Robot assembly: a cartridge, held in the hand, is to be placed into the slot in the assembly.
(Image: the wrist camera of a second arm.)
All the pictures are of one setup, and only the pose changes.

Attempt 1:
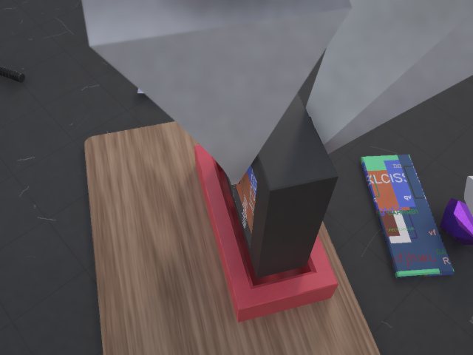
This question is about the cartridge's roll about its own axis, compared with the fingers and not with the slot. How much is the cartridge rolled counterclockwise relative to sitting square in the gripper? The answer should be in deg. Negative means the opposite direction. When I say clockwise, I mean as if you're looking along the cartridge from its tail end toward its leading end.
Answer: 0
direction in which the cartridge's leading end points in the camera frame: [-0.02, 0.58, 0.82]

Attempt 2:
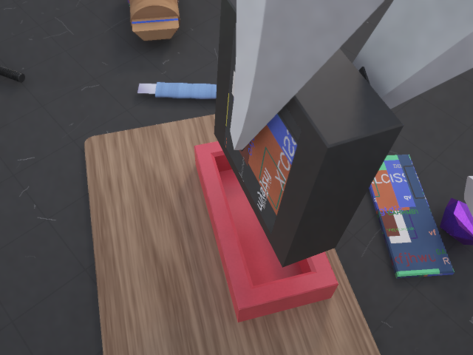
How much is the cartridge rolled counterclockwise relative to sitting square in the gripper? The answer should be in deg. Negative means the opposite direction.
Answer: 8
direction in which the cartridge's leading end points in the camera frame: [-0.08, 0.59, 0.81]

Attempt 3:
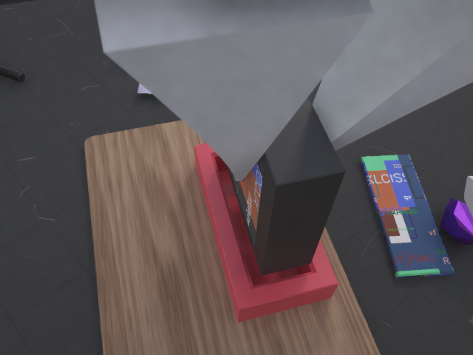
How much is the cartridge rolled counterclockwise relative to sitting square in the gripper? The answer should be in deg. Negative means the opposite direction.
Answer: 0
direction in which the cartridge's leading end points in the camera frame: [-0.02, 0.58, 0.82]
